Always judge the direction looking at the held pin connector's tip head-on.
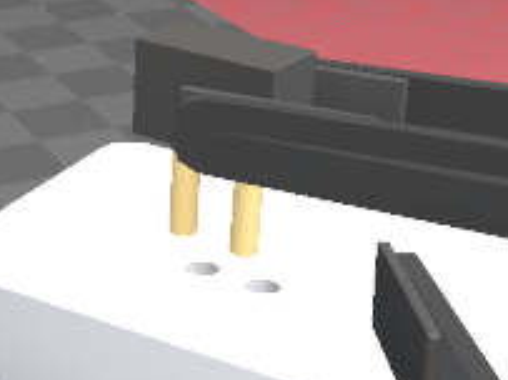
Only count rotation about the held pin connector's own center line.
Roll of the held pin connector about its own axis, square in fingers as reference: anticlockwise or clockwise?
Anticlockwise
